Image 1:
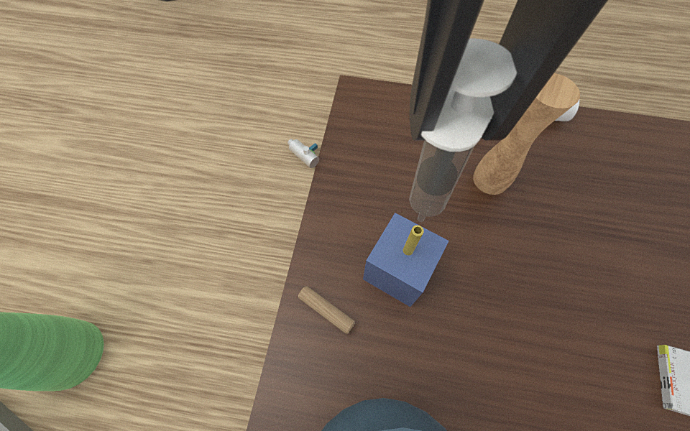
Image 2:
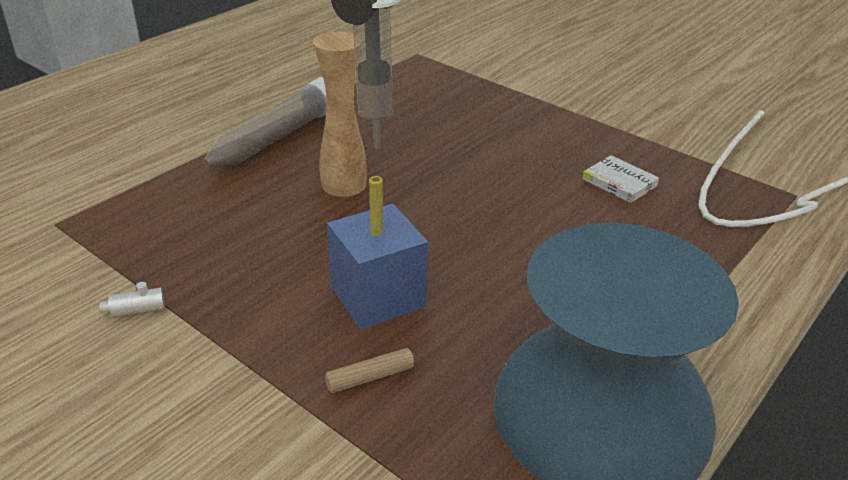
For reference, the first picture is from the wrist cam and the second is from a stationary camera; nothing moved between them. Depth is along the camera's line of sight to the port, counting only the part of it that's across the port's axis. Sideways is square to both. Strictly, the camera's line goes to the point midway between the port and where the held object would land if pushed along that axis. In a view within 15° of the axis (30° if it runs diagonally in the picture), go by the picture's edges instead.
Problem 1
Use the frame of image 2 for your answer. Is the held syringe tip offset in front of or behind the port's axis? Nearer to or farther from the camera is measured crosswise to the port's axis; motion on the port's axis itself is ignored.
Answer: In front
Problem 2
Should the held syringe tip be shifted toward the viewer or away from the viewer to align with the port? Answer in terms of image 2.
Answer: Away
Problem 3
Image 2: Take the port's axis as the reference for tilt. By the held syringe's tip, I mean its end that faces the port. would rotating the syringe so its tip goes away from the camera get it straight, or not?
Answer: no
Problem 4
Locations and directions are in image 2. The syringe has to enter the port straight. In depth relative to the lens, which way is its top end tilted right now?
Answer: Toward the lens
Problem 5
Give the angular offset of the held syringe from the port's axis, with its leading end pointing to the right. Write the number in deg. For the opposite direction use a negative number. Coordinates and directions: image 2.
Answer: 1
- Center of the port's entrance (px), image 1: (417, 230)
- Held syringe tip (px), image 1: (420, 219)
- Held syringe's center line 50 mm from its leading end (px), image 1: (441, 163)
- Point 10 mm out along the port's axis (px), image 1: (421, 223)
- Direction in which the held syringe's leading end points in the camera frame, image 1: [0.04, 0.44, 0.90]
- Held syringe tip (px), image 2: (377, 147)
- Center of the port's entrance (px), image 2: (375, 179)
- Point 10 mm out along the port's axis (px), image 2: (375, 162)
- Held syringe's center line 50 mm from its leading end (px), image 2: (373, 55)
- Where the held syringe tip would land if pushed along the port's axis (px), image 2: (378, 183)
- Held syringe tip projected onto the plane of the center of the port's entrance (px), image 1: (413, 235)
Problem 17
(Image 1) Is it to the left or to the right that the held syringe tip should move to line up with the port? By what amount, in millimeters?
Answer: Right, 1.1 mm
